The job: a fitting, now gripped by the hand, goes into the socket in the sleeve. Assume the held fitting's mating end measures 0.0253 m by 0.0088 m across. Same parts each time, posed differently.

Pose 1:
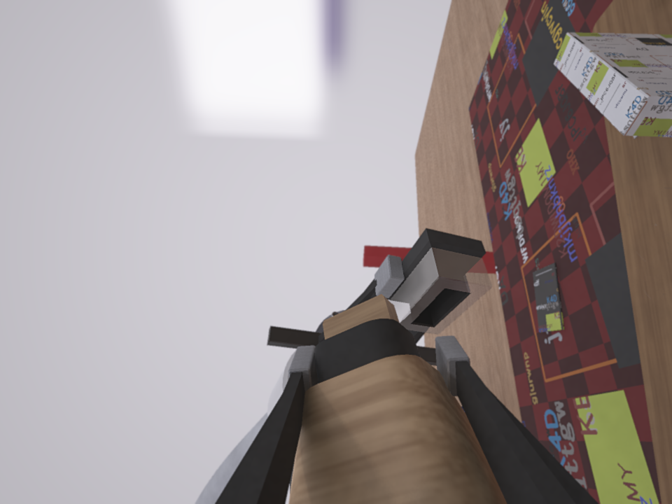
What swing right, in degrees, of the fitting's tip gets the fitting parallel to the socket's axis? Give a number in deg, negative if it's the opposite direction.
9
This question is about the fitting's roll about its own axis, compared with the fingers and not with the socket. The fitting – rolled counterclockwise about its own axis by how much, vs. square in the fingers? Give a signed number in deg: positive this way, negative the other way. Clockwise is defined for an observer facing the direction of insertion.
25
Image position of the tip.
(357, 311)
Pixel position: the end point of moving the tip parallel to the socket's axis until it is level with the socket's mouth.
(356, 297)
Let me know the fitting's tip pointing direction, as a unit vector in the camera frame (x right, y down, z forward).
[-0.17, -0.75, 0.64]
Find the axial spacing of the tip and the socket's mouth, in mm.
6

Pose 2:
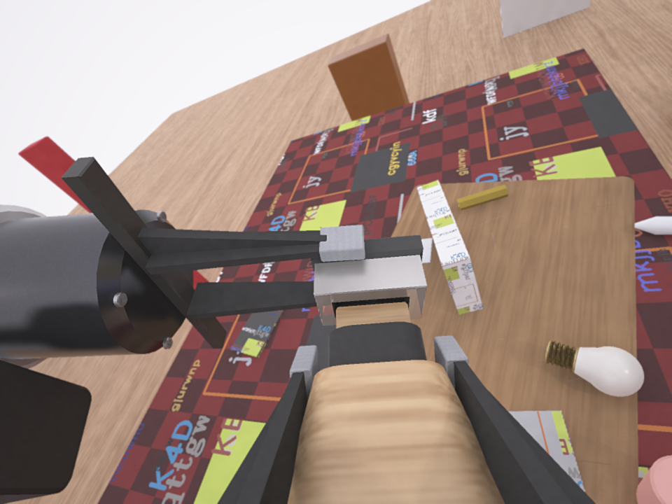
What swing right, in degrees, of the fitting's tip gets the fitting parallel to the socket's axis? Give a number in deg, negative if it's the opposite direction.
0
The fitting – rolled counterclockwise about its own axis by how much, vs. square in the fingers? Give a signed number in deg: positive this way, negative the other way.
0
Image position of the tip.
(371, 310)
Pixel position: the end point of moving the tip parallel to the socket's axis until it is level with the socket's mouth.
(371, 307)
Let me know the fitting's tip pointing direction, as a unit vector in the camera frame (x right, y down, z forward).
[-0.03, -0.75, 0.66]
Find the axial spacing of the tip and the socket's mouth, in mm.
1

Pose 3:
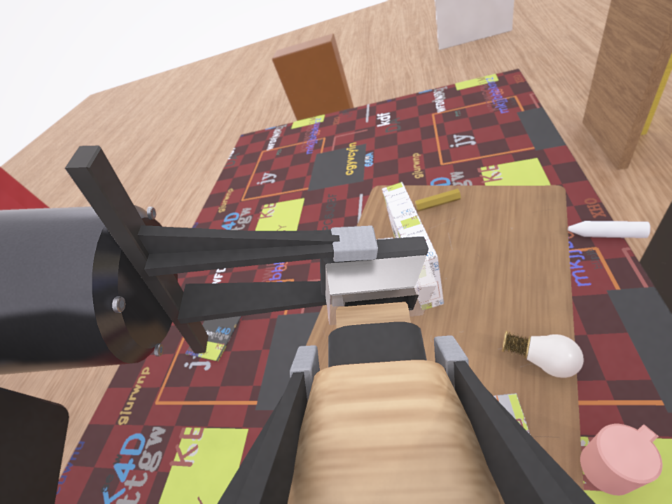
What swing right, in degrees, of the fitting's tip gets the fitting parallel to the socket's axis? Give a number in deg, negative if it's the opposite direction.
-6
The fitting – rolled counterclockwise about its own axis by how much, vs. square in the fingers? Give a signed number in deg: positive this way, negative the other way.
0
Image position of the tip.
(371, 310)
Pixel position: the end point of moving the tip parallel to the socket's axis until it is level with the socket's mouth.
(370, 303)
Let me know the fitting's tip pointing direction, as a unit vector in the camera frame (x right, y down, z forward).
[-0.03, -0.75, 0.66]
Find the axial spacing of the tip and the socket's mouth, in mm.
3

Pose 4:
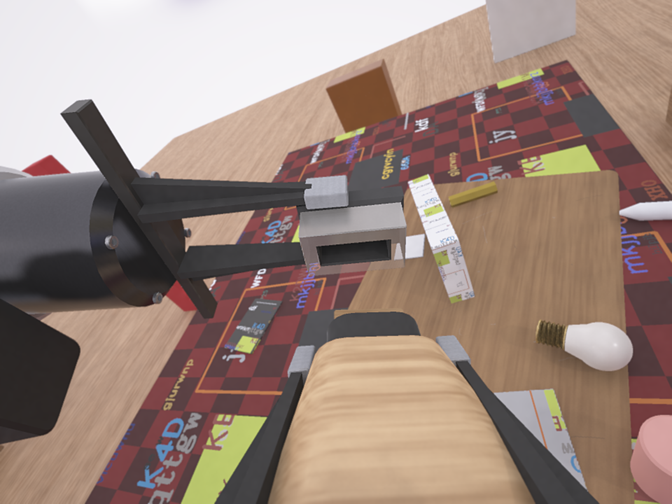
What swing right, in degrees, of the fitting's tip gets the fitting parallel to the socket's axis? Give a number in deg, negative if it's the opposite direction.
2
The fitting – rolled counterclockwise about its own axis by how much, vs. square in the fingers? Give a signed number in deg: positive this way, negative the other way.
-6
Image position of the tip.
(367, 317)
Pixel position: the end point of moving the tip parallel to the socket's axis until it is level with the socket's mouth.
(364, 280)
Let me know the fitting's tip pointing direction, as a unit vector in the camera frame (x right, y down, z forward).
[-0.04, -0.52, 0.85]
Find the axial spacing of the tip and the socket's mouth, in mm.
18
